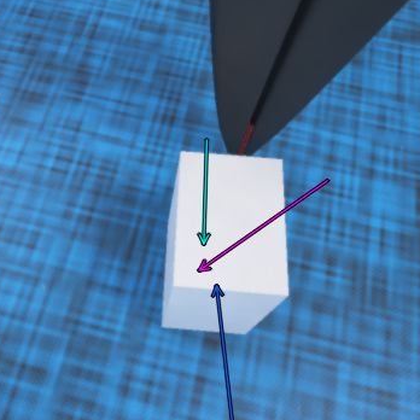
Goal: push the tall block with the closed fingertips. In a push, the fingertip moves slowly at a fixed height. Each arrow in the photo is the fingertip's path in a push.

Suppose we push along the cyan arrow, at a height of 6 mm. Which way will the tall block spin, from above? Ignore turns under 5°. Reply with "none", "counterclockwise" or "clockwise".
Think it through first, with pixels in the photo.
The push goes from (206, 139) to (203, 243).
In the photo, it goes mostly down.
The center of mass is at (215, 251). Projected to the push's height, it's at (206, 271).
The push's line passes through the center of mass.
Pushing down, through the center of mass, slides it with almost no turn.
Answer: none
